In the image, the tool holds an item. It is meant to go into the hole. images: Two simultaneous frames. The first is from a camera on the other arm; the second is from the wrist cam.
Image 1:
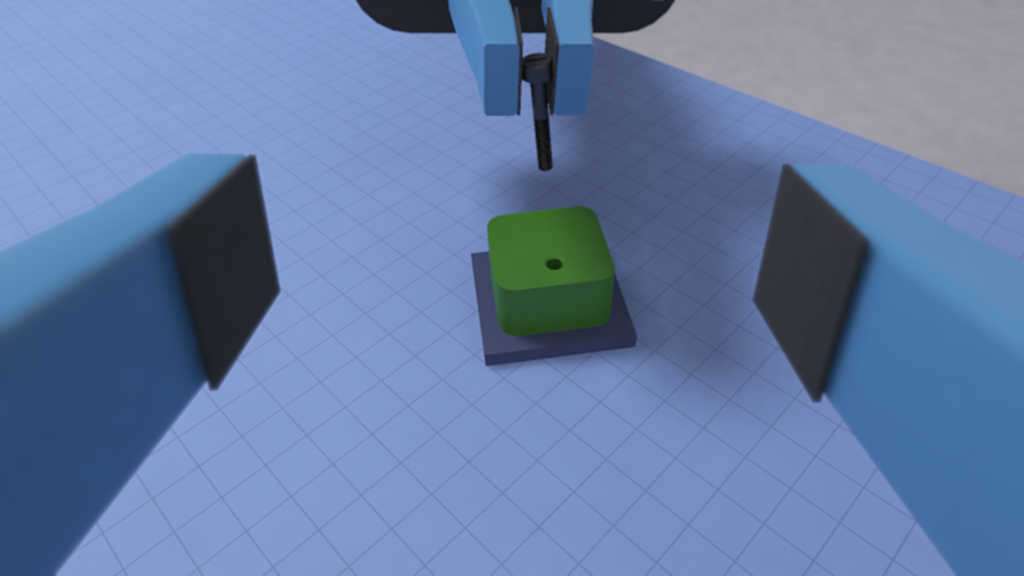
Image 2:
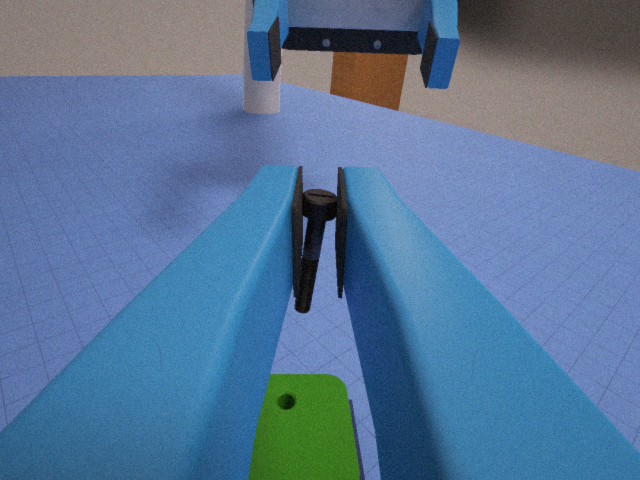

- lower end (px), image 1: (545, 167)
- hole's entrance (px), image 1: (554, 263)
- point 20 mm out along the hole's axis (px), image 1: (554, 221)
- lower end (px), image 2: (302, 308)
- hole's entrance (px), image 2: (286, 400)
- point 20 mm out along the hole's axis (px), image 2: (288, 361)
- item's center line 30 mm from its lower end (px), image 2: (316, 220)
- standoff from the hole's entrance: 42.9 mm
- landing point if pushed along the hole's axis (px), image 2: (295, 400)
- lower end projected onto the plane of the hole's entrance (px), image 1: (545, 263)
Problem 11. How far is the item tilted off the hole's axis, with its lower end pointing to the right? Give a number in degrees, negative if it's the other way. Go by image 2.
-4.1
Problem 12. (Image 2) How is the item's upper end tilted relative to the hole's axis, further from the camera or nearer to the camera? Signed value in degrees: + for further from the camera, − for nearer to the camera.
-0.1
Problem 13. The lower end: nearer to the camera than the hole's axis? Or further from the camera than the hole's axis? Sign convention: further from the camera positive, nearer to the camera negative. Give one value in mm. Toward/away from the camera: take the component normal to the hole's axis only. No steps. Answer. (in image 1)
-0.5
